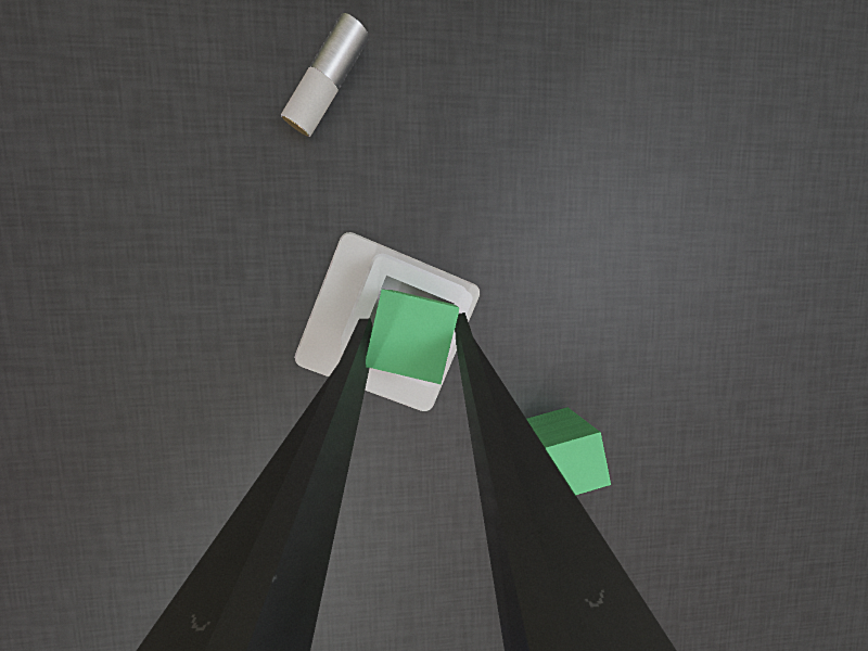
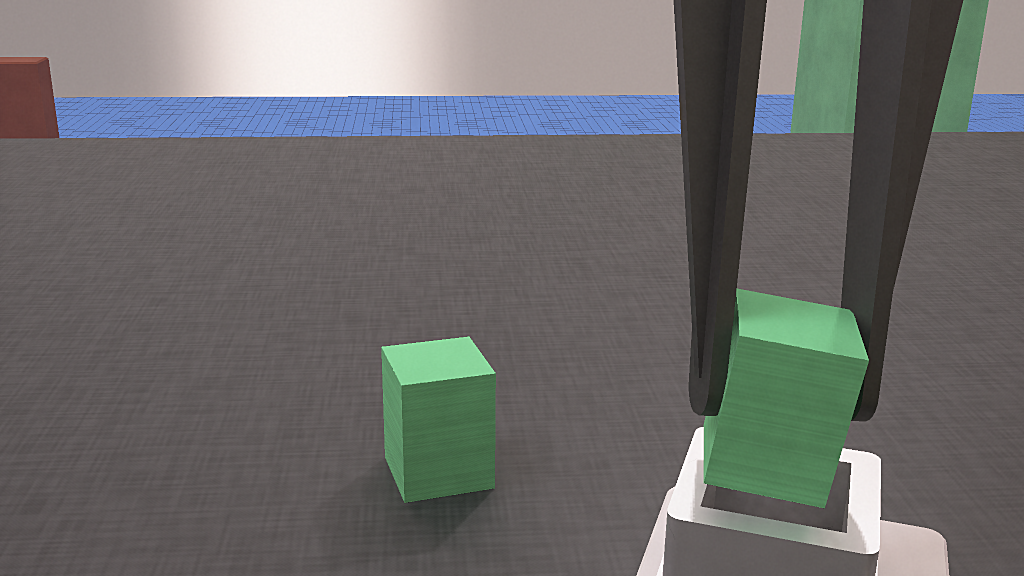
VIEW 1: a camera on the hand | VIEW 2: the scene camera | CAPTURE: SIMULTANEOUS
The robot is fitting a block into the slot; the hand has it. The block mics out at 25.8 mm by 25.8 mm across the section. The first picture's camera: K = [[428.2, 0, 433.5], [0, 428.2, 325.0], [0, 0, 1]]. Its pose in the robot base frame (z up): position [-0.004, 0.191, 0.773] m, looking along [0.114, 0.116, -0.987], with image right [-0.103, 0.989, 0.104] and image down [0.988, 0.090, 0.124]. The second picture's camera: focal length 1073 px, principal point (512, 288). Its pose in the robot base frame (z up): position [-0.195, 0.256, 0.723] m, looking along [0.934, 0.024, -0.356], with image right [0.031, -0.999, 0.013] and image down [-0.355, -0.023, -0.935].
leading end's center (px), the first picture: (417, 328)
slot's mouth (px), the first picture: (406, 323)
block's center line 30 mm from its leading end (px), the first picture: (412, 335)
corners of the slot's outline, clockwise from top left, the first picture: (386, 275), (454, 303), (426, 369), (358, 343)
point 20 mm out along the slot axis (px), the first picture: (409, 329)
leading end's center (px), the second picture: (760, 464)
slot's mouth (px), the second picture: (778, 483)
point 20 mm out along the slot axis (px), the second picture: (788, 404)
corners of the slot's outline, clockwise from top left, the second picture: (720, 441), (851, 463), (846, 533), (700, 506)
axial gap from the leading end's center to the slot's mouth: 0.0041 m
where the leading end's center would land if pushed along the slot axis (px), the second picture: (759, 480)
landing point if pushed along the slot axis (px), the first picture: (416, 327)
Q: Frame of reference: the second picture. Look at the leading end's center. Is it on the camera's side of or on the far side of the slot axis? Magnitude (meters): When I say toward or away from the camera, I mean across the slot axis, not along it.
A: far side, 0.0001 m
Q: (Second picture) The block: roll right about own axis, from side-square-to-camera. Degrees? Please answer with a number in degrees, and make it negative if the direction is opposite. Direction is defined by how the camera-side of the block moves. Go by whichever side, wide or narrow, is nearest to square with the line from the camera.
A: 10
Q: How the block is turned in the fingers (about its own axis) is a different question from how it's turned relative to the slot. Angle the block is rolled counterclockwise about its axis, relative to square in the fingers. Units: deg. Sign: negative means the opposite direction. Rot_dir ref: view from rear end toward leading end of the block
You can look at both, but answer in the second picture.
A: -17
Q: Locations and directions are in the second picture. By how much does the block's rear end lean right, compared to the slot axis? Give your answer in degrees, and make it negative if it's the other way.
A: 7
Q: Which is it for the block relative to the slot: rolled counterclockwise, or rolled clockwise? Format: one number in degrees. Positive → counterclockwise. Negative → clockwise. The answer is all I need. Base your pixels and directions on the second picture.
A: 9
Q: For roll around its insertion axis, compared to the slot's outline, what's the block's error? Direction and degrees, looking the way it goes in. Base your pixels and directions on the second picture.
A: Counterclockwise 9°
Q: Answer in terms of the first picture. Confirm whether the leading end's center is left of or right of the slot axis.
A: right
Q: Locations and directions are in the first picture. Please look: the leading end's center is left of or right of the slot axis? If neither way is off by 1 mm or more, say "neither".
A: right
